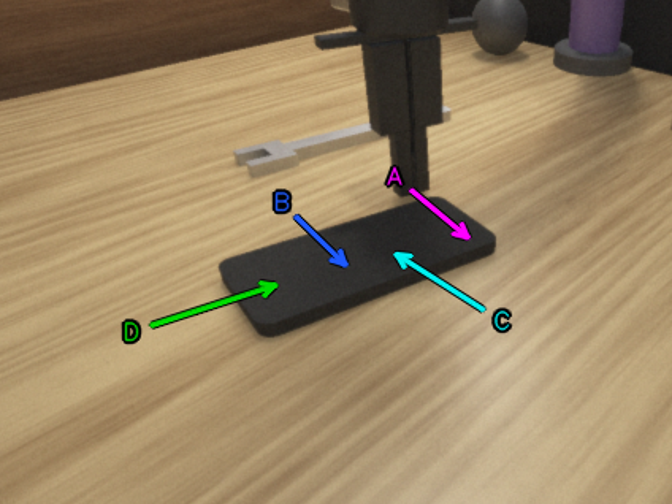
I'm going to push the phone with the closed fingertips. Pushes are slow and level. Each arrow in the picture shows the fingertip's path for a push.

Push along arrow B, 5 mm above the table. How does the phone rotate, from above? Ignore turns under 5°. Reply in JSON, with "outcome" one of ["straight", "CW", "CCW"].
{"outcome": "CCW"}
